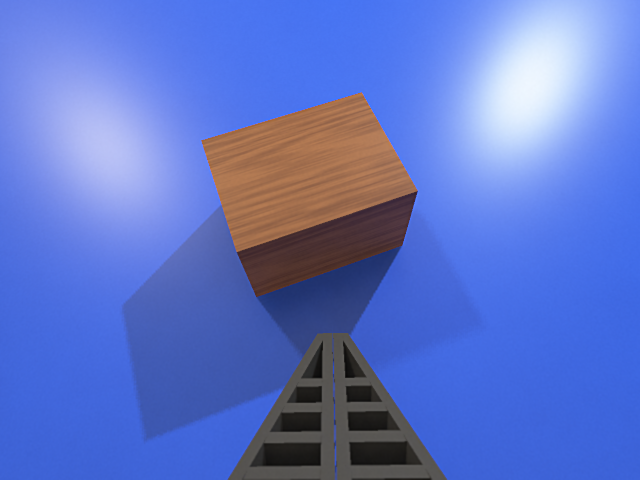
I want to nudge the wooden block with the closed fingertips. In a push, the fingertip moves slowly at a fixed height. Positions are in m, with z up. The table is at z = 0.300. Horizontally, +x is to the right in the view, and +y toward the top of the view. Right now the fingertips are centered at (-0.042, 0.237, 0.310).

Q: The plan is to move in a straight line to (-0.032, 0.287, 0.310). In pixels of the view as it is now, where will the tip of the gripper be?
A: (364, 185)

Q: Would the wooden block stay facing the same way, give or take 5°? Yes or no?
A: No

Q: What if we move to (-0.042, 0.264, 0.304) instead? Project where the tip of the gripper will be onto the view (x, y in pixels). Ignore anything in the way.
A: (329, 264)

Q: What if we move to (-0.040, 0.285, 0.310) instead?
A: (337, 192)

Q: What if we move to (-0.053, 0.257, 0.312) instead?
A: (291, 278)
